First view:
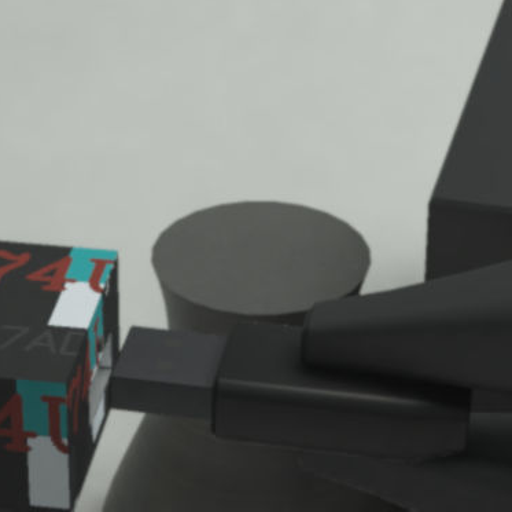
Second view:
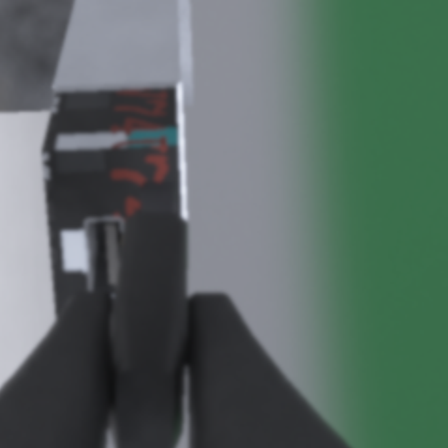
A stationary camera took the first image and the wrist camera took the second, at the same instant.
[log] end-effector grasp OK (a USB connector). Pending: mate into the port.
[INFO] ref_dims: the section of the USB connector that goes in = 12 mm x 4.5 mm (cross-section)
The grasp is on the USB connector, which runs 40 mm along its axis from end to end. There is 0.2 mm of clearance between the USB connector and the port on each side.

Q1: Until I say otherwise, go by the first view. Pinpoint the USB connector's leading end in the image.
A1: [119, 366]
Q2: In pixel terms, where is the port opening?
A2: [100, 380]
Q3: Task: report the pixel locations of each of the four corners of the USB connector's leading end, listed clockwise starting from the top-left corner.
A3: [130, 324], [129, 357], [108, 410], [109, 375]
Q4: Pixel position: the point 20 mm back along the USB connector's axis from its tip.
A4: [291, 386]
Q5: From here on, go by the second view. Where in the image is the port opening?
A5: [106, 258]
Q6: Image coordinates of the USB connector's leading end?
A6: [158, 219]
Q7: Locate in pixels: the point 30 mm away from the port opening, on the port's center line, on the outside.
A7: [92, 396]
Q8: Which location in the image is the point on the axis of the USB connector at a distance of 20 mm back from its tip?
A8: [152, 303]
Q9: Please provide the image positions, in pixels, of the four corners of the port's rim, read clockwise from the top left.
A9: [86, 221], [120, 219], [125, 294], [91, 296]
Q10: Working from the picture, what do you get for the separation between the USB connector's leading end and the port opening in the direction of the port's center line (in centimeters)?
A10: 0.42
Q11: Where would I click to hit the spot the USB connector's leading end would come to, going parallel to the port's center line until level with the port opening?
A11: [158, 205]
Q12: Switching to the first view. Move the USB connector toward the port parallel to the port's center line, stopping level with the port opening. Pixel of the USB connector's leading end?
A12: [84, 363]
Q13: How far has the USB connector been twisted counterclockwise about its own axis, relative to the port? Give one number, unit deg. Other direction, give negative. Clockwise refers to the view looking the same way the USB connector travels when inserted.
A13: -4
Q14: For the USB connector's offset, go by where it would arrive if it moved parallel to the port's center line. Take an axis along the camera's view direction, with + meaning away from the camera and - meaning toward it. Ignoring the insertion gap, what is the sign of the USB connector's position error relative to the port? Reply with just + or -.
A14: -
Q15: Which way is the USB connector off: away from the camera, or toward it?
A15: toward
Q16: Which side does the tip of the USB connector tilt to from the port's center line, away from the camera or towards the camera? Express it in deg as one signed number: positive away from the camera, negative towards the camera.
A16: -1
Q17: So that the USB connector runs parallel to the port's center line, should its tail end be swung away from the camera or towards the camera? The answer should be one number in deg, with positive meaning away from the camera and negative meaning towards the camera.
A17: -1
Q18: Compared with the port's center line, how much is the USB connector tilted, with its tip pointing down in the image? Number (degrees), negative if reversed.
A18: -1
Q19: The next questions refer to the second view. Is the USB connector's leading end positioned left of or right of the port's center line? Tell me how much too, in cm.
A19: 0.70 cm right
